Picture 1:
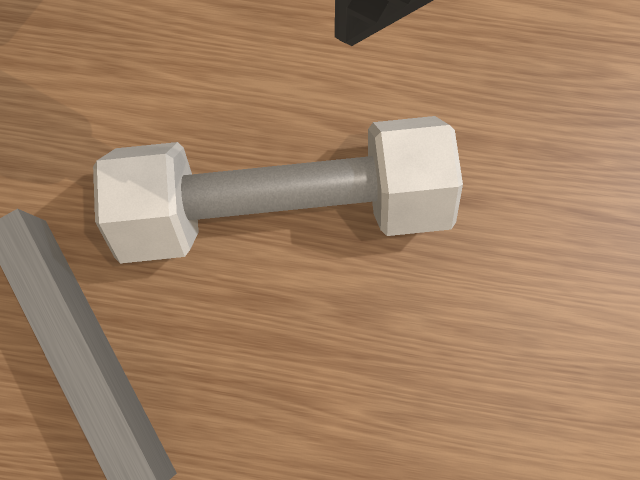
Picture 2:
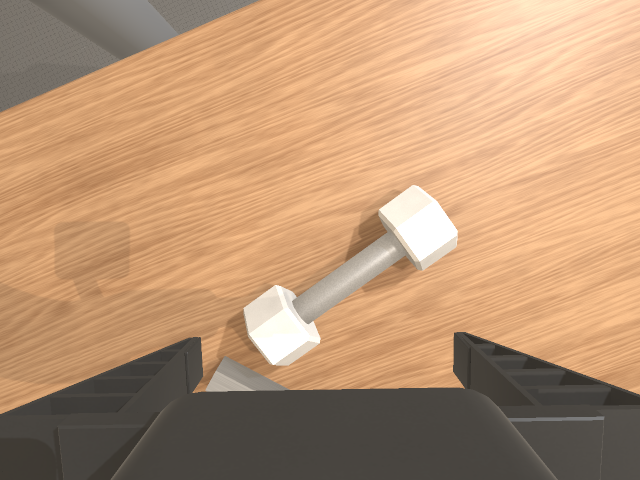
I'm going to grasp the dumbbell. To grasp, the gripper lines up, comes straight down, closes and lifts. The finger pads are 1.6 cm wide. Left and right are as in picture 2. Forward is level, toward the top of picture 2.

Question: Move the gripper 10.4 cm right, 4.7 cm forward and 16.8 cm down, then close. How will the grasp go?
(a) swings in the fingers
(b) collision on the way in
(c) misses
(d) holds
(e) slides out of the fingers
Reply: b

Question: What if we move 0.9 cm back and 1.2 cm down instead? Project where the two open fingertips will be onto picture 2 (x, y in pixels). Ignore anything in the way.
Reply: (211, 364) and (443, 360)

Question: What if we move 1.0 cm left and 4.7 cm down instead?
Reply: (210, 318) and (402, 314)

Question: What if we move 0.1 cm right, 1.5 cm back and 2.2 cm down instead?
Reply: (221, 368) and (438, 365)

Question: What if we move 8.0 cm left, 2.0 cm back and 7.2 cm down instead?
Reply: (102, 337) and (270, 334)

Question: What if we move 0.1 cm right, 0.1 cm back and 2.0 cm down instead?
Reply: (218, 339) and (440, 335)

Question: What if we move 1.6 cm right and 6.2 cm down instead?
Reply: (266, 309) and (446, 306)

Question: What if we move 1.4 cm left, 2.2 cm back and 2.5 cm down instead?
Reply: (189, 380) and (401, 376)

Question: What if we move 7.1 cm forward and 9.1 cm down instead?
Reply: (244, 179) and (408, 176)
